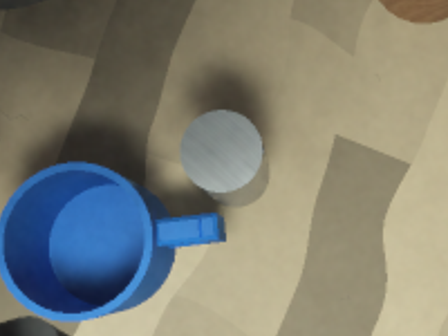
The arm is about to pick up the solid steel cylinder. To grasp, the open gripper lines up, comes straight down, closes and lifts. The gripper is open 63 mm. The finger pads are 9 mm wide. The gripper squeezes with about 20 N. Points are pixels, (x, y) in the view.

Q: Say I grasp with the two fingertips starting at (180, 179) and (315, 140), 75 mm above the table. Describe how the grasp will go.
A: It's held firmly, and lifts cleanly.
